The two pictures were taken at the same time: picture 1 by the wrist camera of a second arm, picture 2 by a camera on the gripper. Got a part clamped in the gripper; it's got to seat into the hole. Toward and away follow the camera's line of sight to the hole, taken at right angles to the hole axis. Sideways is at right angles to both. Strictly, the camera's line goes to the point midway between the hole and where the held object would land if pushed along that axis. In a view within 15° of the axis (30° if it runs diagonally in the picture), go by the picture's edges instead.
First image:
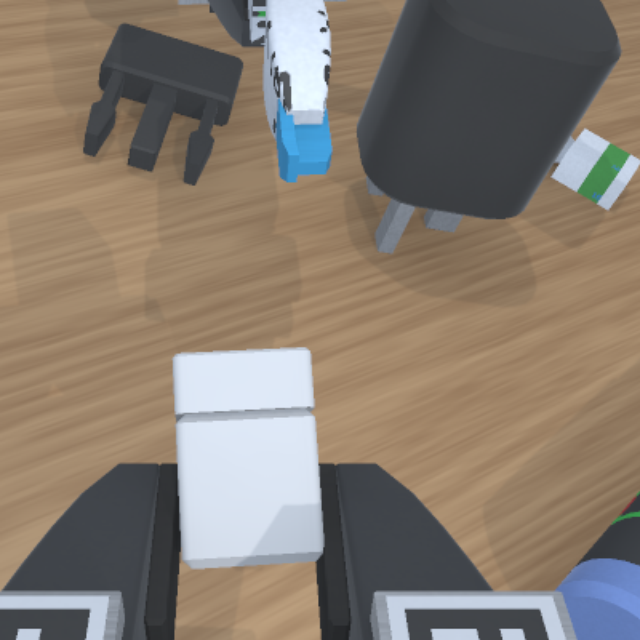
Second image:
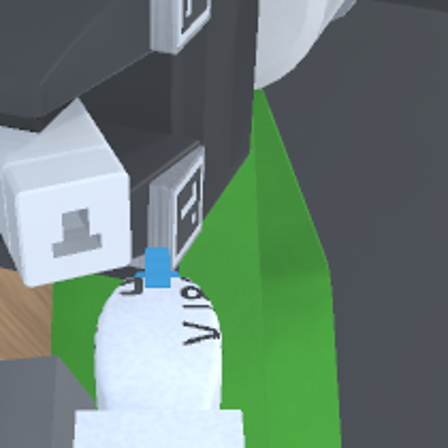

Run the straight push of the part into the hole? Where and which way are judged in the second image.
Not yet. Swing the part's rear end 18 deg to the right and 9 deg further from the camera, pivoting on its tip. Shift the part 7 mm to the left and 7 mm further from the camera. Then push it straight in.
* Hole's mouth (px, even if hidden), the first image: (239,362)
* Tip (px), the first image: (307,168)
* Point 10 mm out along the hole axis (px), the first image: (234,283)
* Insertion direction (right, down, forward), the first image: [0.06, 0.99, -0.15]
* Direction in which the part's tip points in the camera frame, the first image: [0.05, 0.88, -0.48]
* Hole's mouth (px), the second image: (76,232)
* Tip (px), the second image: (157,263)
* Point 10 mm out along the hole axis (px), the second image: (98,273)
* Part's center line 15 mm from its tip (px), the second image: (158,343)
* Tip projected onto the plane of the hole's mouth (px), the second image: (98,167)
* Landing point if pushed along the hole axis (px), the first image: (320,353)
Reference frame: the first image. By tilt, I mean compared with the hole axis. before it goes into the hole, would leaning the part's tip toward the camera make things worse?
yes
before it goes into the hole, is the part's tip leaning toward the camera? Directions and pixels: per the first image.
yes
